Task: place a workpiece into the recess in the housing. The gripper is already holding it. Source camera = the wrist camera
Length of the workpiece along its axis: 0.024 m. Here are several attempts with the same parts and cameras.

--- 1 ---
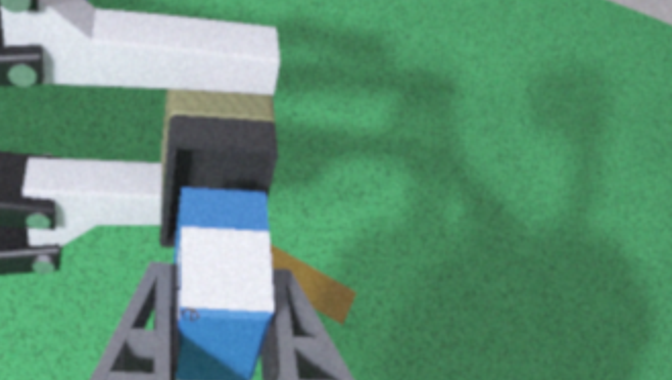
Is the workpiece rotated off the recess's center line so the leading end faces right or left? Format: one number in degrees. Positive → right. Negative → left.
0

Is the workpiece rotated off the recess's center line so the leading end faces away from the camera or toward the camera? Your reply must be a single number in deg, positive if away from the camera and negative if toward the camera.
0

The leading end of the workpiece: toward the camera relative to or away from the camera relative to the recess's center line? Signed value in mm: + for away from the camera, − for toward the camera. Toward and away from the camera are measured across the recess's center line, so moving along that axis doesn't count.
0.0

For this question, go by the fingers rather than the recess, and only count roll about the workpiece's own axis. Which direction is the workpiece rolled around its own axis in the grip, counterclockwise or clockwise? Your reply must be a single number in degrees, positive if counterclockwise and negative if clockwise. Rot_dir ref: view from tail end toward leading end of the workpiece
0

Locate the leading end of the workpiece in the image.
(216, 231)

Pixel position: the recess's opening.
(215, 201)

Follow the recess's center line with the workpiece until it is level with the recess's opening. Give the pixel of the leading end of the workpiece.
(215, 201)

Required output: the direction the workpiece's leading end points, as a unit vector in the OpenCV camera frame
[0.04, -0.81, 0.58]

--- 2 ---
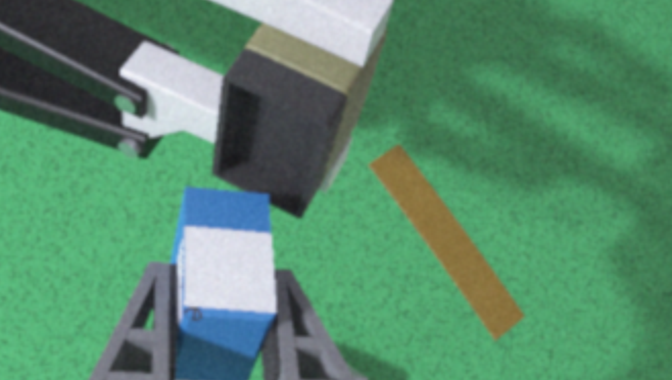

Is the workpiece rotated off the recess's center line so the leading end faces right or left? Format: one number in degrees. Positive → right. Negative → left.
-26

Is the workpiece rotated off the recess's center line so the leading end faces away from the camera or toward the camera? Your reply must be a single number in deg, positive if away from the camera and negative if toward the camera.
16

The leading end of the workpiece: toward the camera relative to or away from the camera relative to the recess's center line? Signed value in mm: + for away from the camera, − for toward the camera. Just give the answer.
12.6

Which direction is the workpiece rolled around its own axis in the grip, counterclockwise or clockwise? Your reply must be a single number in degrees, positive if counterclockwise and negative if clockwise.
-3

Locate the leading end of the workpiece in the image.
(215, 231)

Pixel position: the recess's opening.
(265, 152)

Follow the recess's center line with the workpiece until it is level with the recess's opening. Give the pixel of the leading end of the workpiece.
(244, 187)

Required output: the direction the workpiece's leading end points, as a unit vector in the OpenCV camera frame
[0.04, -0.81, 0.58]

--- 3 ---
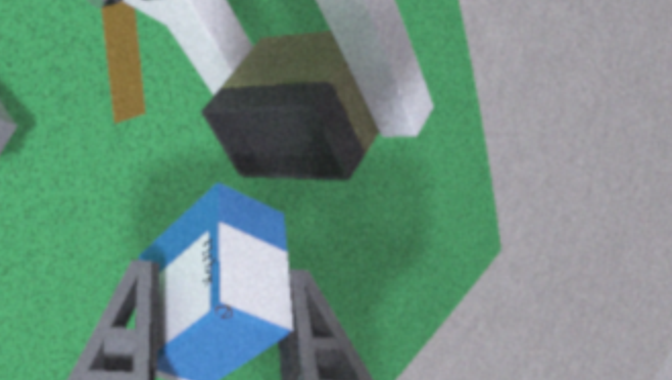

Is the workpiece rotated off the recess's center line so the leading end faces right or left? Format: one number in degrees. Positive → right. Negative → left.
-28

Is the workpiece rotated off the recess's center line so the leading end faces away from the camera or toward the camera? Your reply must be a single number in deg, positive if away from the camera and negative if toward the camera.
16

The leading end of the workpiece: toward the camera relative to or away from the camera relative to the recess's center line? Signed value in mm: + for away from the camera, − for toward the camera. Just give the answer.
-4.4

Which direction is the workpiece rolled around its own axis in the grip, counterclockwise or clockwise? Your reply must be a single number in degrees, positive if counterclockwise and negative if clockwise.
-30

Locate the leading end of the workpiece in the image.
(209, 231)

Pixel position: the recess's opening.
(273, 143)

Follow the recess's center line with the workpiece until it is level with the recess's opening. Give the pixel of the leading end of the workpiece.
(281, 131)

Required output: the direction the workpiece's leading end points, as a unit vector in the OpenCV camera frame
[0.04, -0.81, 0.58]

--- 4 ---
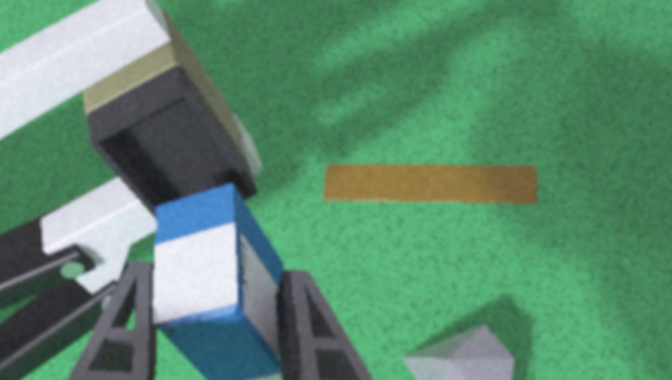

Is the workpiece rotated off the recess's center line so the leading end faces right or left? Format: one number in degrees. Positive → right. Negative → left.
11

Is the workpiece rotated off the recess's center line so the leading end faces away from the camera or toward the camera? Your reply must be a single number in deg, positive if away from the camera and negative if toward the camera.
-2

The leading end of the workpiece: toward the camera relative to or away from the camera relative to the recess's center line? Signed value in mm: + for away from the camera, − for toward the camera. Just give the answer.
10.5

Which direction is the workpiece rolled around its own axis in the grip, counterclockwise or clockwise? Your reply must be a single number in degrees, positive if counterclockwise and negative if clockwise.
30

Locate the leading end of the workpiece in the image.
(223, 231)

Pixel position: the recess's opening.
(178, 168)

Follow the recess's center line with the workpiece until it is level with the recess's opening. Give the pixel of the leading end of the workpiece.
(215, 204)

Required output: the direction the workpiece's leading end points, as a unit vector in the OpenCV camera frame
[0.04, -0.81, 0.58]

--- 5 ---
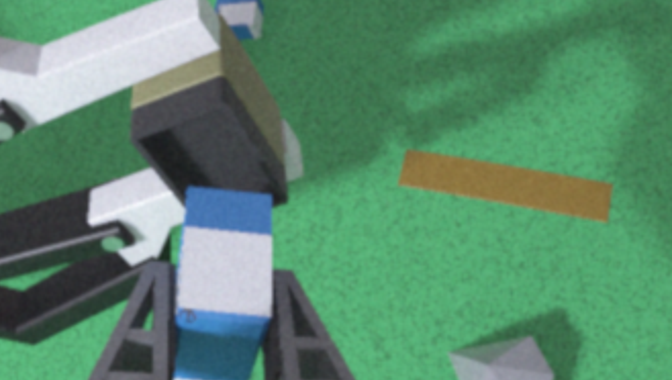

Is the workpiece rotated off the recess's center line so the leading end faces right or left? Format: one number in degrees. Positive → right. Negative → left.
3

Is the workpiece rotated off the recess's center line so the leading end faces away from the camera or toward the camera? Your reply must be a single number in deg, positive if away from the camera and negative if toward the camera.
-1

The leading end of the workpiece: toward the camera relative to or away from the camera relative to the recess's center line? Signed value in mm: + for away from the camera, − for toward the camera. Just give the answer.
3.7

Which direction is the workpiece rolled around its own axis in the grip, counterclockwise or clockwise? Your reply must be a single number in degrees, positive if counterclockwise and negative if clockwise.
0

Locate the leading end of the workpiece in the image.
(221, 230)

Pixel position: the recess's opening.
(212, 171)

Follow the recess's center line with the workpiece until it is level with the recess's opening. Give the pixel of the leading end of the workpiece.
(220, 185)

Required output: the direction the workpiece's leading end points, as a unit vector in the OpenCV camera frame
[0.09, -0.83, 0.55]

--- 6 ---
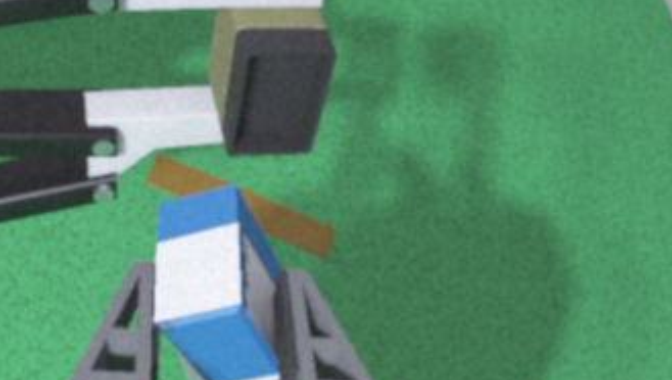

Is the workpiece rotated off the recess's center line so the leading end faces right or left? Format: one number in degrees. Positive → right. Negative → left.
8

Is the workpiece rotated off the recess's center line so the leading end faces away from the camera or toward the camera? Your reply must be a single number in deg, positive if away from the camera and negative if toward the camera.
3

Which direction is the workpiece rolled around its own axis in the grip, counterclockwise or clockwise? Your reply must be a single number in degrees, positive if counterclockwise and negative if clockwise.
28

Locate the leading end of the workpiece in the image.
(222, 231)

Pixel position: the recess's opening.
(279, 106)

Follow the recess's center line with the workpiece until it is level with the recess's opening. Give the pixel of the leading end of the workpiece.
(198, 114)

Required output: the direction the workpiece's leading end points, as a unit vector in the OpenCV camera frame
[0.04, -0.81, 0.58]

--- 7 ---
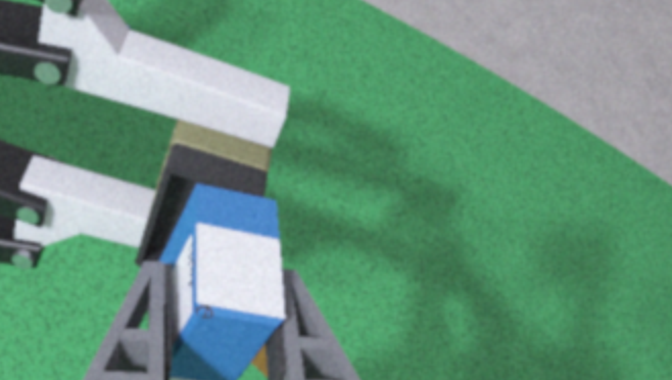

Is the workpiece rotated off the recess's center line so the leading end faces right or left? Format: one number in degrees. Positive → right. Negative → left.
-10

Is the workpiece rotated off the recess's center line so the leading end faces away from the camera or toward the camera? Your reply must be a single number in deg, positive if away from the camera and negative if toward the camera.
-4

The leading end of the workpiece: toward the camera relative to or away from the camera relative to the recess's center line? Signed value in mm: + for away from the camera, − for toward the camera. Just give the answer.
-9.3

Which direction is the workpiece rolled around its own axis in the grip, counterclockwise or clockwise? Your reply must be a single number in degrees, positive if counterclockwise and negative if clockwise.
-13

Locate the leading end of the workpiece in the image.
(213, 231)

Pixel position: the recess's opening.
(195, 233)

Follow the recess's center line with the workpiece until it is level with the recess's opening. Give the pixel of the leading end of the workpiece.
(219, 200)

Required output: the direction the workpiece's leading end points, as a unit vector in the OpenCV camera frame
[0.04, -0.81, 0.58]

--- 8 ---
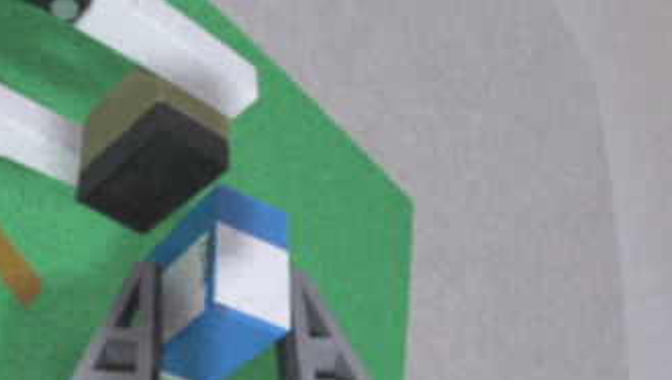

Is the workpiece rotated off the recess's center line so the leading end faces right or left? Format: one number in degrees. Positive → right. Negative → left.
2

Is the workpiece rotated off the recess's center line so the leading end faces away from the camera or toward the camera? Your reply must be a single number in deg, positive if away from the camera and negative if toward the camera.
0

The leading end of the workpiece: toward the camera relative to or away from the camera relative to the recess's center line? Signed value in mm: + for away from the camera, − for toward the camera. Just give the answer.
-11.2

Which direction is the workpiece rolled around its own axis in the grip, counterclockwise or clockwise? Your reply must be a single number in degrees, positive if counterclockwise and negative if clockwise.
-27

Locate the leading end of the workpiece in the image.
(213, 231)

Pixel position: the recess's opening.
(150, 184)

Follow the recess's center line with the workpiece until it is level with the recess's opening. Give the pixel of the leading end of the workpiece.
(211, 143)

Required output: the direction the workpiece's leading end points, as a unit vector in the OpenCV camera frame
[0.08, -0.81, 0.58]
